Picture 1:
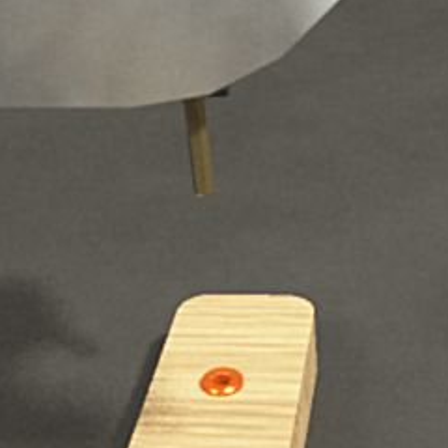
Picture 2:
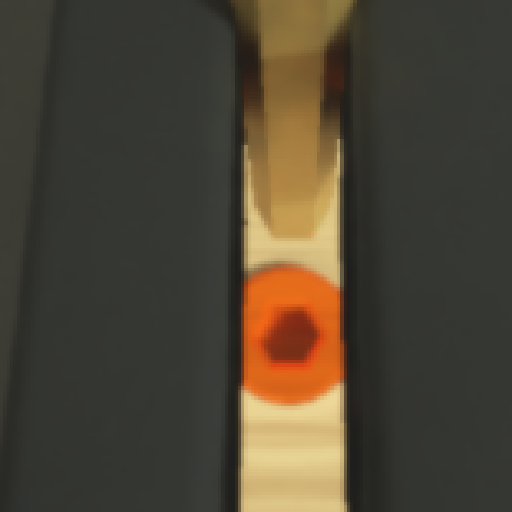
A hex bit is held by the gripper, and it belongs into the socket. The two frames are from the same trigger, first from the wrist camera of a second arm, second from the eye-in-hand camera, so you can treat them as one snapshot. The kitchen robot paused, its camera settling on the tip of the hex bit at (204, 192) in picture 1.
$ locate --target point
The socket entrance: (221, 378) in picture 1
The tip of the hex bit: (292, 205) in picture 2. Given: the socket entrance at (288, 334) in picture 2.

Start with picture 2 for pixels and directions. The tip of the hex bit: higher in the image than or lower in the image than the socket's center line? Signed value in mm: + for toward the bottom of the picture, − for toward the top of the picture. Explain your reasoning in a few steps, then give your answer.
Lower end at (292, 205), socket at (288, 334)
Gap along the axis ≈ 40.7 mm
Pushed straight in, it lands at (292, 295)
Its miss has a component of 39.1 px toward the top of the picture
Scale that way ≈ 15.74 px/mm
Offset = 39.1 / 15.74 = 2.5 mm
Answer: -2.5
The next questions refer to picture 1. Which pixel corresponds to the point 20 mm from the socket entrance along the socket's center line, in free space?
(211, 295)
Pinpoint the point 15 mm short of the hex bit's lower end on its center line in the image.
(195, 115)
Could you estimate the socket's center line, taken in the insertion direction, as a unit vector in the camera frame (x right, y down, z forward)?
[0.04, 0.80, 0.59]
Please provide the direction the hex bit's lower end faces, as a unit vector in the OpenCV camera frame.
[0.04, 0.80, 0.59]
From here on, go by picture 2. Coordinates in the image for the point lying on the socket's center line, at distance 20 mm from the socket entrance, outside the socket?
(287, 302)
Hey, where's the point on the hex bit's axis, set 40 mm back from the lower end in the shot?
(292, 24)
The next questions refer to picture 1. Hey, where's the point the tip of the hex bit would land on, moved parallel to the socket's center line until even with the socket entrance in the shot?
(224, 371)
